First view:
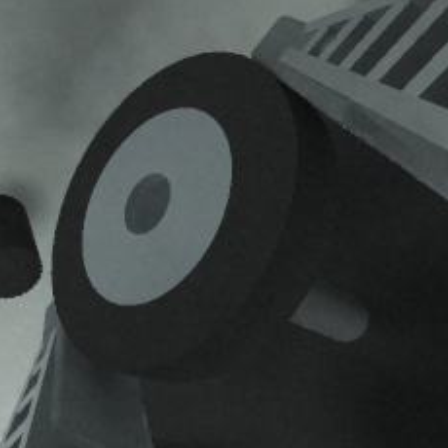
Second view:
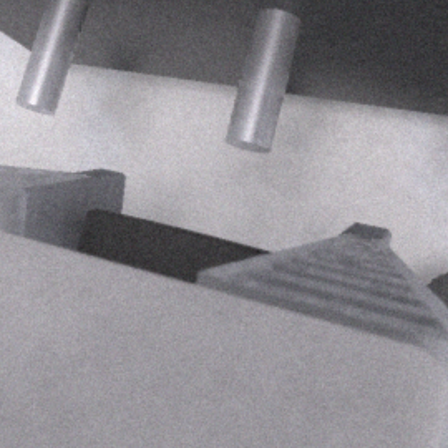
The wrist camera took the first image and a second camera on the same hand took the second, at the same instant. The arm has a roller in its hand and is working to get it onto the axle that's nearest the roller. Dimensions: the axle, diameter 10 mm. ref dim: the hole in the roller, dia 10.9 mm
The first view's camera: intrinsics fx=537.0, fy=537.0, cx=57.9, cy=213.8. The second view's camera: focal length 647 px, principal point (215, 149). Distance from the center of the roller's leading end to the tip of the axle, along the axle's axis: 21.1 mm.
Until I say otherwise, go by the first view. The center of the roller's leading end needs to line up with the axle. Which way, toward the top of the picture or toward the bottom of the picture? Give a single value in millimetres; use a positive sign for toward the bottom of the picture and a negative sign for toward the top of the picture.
4.1
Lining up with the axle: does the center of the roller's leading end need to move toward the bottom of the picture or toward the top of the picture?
down
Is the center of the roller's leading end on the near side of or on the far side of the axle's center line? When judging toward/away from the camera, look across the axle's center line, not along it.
far side
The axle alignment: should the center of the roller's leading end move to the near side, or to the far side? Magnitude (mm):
near side, 1.4 mm
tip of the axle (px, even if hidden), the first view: (260, 281)
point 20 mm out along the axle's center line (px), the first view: (188, 249)
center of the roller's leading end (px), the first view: (188, 223)
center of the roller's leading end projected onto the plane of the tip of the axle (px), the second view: (237, 147)
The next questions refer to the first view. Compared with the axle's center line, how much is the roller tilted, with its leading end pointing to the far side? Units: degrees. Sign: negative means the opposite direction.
0
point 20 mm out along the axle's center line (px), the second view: (224, 238)
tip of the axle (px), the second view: (247, 146)
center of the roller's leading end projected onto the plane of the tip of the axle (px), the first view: (264, 259)
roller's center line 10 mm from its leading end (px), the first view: (147, 203)
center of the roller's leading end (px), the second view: (213, 241)
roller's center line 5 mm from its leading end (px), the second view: (207, 264)
